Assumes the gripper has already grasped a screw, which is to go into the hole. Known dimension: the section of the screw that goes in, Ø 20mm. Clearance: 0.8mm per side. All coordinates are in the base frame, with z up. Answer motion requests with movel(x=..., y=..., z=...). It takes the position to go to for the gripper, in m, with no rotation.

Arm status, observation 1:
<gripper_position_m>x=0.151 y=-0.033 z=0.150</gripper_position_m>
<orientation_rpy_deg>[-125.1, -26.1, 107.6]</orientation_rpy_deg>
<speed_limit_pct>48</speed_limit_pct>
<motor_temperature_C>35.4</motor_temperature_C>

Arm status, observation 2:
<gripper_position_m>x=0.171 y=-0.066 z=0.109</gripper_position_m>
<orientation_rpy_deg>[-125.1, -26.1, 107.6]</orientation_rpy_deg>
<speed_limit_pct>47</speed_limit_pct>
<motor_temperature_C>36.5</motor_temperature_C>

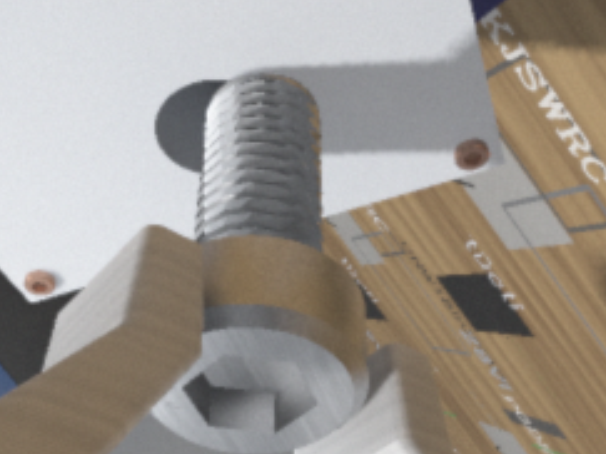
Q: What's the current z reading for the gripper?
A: 0.109
